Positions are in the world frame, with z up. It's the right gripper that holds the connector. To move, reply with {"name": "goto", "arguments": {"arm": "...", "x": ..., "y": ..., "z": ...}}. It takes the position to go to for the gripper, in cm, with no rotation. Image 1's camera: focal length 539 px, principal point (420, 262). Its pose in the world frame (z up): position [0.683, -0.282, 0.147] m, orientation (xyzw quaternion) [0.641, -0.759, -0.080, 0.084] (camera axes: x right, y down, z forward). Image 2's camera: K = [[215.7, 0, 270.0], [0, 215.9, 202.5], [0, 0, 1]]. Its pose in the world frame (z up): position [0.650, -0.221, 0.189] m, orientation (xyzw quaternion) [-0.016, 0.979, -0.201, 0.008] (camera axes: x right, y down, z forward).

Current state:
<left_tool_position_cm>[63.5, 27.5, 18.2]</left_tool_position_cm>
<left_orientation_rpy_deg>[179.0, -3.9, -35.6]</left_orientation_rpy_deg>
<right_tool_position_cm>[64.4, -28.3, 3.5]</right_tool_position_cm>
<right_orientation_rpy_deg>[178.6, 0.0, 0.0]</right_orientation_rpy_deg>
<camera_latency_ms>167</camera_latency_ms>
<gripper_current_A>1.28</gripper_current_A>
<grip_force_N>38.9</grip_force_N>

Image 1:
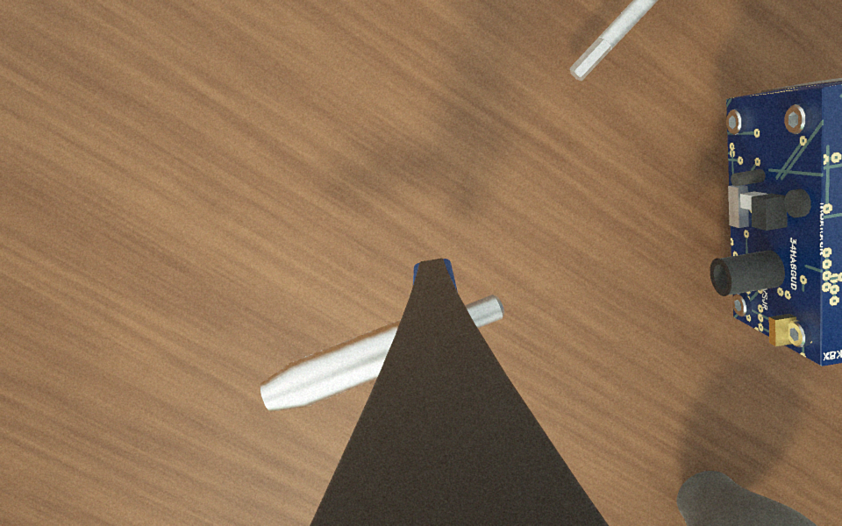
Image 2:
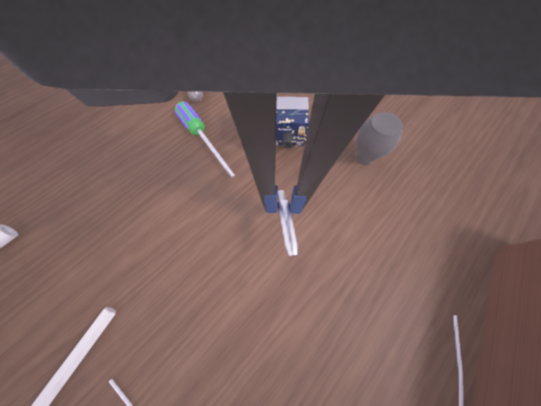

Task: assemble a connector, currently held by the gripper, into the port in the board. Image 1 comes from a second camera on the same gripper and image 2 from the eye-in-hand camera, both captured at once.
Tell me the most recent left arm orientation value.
[179.0, -3.9, -35.6]
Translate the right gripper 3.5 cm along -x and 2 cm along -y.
{"name": "goto", "arguments": {"arm": "right", "x": 60.9, "y": -30.3, "z": 3.5}}
